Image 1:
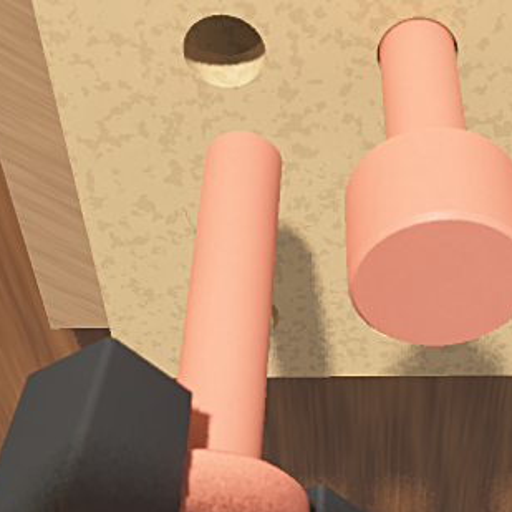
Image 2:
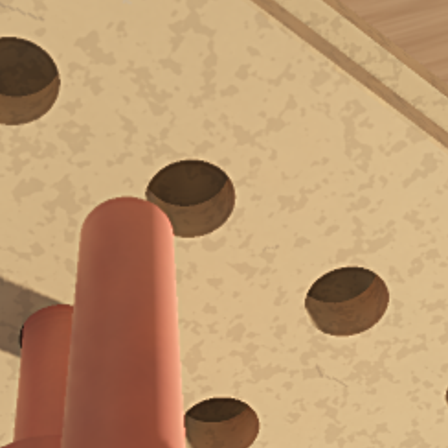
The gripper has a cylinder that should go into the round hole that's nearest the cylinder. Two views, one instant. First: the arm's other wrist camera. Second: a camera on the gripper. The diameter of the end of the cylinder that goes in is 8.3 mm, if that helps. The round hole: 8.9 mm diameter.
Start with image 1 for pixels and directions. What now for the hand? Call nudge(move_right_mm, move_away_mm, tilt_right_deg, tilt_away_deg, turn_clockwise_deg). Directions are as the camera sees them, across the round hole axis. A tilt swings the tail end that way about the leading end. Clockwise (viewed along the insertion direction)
nudge(-2.8, -6.1, 2, -4, 0)
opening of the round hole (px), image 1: (224, 51)
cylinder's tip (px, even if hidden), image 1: (244, 153)
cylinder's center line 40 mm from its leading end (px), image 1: (213, 469)
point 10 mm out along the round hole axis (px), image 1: (220, 109)
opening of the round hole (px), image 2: (190, 199)
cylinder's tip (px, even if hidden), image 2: (126, 231)
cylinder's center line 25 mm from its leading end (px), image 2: (124, 401)
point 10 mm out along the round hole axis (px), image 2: (197, 257)
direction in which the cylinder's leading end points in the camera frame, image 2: [-0.07, -0.42, 0.90]
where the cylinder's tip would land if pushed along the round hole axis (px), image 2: (125, 180)
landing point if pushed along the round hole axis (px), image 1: (247, 101)
